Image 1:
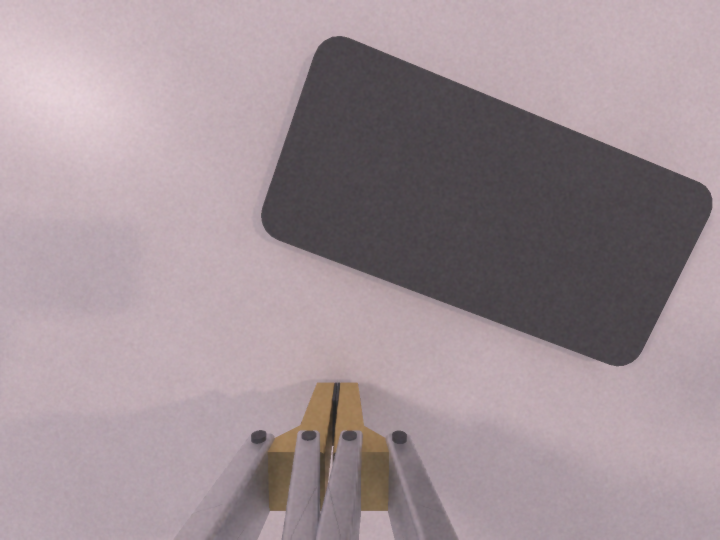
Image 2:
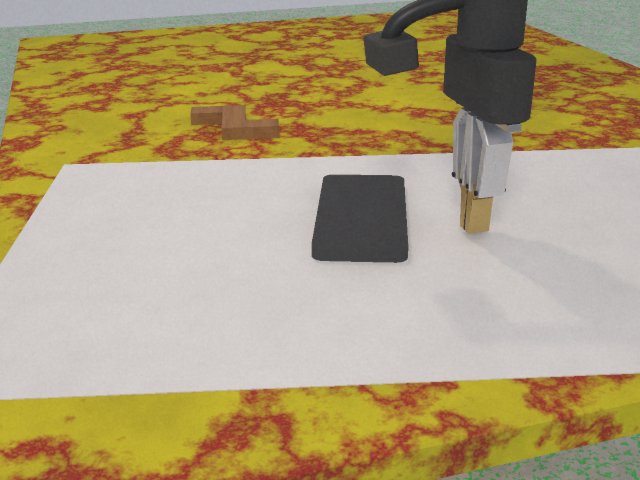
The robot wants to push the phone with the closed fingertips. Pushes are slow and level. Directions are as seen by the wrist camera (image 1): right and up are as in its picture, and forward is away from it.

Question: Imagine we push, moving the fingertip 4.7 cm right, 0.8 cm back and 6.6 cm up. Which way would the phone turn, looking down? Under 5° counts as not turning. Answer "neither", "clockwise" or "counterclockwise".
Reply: neither

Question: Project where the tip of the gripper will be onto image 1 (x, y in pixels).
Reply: [453, 247]

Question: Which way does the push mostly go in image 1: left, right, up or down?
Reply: up

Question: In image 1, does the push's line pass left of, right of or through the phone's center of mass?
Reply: Through it

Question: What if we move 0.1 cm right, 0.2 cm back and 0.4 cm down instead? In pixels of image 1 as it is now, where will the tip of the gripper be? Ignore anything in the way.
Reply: [339, 414]

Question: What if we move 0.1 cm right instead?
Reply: [340, 403]

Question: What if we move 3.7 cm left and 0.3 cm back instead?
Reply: [249, 406]

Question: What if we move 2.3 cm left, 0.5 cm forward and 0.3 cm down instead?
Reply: [285, 405]
